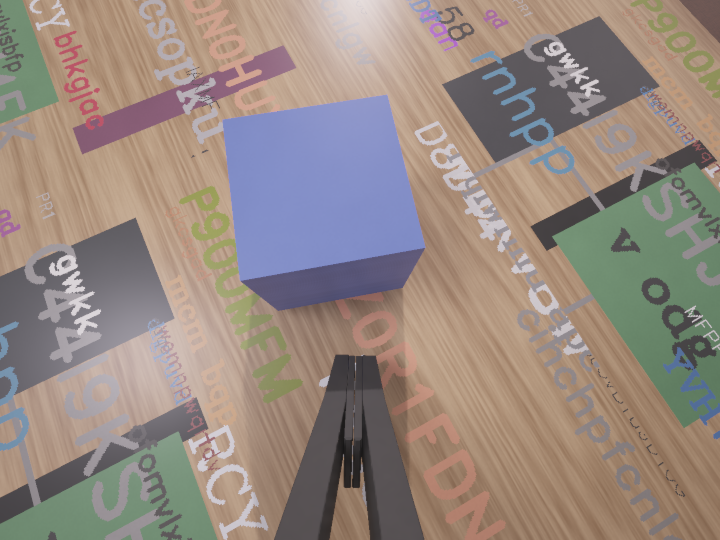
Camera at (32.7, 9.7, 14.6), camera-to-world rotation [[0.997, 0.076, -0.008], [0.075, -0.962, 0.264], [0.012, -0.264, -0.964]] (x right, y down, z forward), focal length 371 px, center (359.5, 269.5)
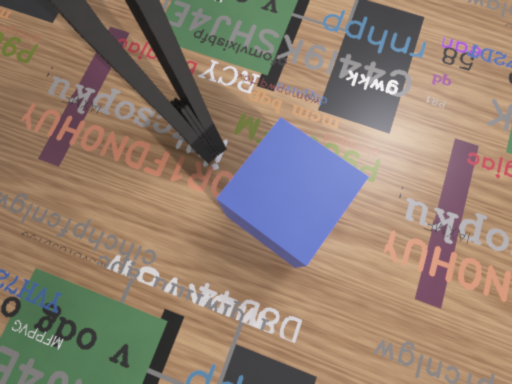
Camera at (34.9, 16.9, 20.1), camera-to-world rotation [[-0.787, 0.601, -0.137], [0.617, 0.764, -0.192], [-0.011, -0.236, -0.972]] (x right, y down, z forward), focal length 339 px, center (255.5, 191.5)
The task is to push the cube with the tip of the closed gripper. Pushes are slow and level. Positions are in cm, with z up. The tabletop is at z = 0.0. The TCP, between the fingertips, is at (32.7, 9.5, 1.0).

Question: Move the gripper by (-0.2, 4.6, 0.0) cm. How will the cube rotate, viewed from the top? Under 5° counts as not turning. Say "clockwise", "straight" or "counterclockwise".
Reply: counterclockwise
